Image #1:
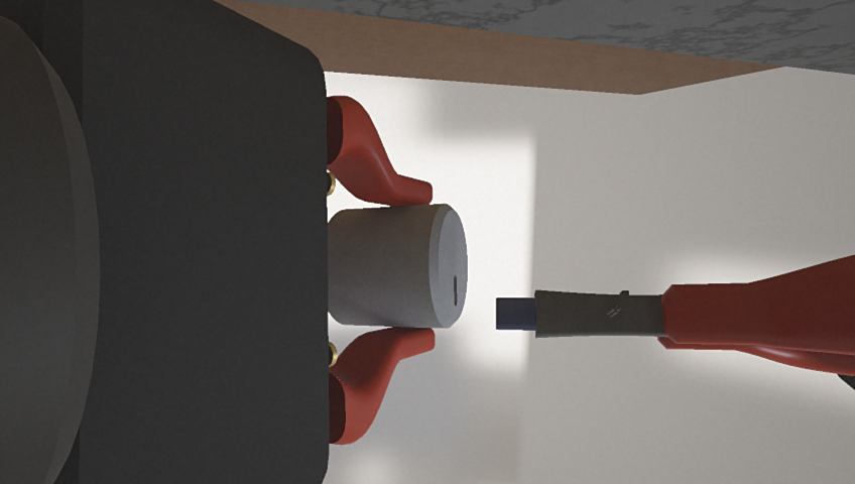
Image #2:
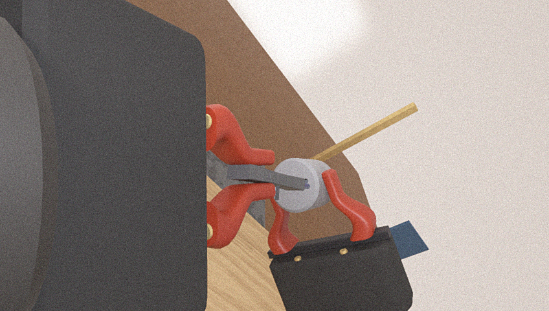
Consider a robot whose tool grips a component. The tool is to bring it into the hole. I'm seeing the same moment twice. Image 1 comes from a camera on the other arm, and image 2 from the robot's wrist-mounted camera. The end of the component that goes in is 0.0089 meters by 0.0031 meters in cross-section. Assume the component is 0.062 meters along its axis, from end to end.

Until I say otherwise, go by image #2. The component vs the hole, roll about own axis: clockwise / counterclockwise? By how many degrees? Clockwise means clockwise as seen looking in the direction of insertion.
clockwise, 15°
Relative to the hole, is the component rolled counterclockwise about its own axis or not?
no
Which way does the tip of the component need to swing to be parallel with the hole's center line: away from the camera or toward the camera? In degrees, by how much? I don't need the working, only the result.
away, 1°
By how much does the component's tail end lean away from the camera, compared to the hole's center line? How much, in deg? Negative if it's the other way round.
+1
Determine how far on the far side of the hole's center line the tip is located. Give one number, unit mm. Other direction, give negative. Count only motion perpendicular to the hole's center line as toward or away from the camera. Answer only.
-6.6
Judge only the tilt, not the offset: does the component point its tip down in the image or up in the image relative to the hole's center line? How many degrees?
down, 9°
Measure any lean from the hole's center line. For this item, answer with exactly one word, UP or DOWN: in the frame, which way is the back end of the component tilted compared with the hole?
UP
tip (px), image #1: (495, 313)
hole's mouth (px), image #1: (455, 290)
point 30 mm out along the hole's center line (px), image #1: (562, 290)
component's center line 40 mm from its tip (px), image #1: (650, 315)
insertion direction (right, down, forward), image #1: [-0.95, 0.02, 0.32]
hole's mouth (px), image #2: (301, 182)
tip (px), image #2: (303, 186)
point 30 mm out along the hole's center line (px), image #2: (279, 183)
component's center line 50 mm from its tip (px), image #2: (254, 174)
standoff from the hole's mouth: 12.3 mm
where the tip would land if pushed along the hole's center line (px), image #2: (311, 185)
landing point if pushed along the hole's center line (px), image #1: (452, 312)
